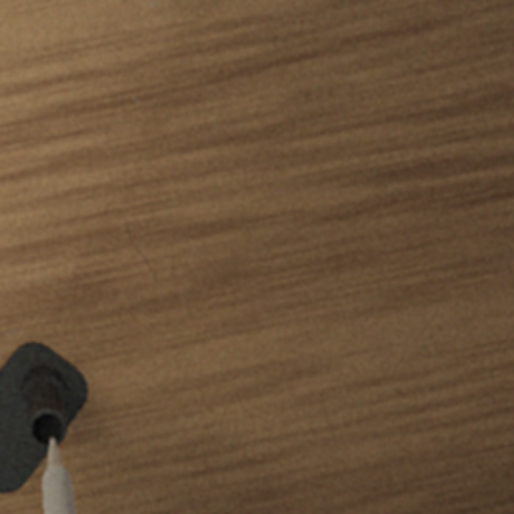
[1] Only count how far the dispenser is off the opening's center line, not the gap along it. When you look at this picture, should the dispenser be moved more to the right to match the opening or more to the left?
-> left
